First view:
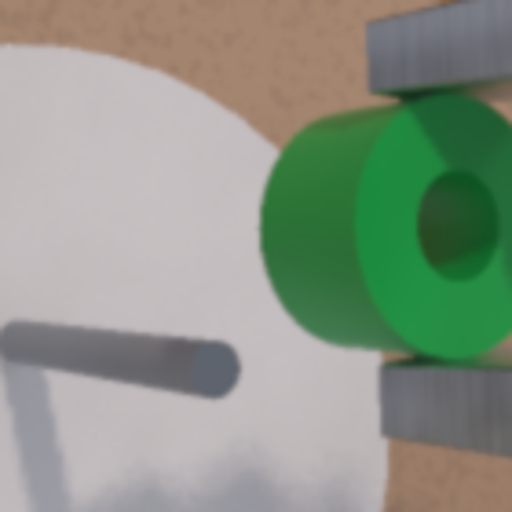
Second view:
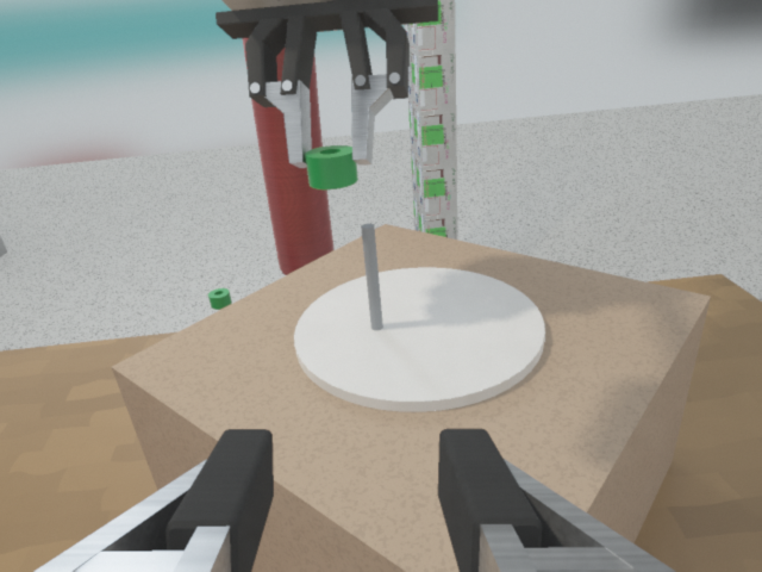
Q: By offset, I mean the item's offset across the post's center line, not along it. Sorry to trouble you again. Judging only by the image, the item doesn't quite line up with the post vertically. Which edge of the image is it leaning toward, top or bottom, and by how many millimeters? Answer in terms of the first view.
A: Top, 15.2 mm

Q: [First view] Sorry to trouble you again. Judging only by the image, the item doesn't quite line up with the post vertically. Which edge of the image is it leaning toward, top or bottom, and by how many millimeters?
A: Top, 15.2 mm

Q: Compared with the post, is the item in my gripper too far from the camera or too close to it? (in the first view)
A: It's too far from the camera.
